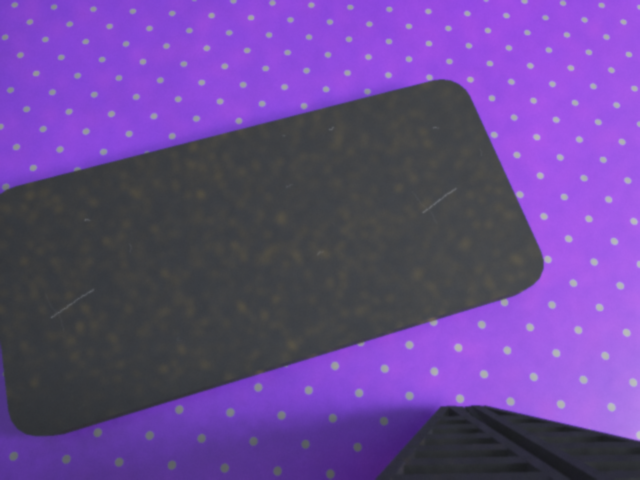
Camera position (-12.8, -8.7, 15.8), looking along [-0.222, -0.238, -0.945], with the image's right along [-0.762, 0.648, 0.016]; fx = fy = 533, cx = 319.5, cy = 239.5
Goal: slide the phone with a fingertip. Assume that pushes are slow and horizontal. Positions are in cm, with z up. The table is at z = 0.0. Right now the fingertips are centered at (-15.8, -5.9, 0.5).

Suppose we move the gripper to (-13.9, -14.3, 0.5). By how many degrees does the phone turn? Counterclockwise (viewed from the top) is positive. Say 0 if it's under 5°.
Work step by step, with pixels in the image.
The push goes from (463, 431) to (221, 248).
In the image, it goes mostly left.
The center of mass is at (265, 241).
The push's line passes below the center of mass.
Pushing left, below the center of mass, turns it clockwise.
Answer: -16
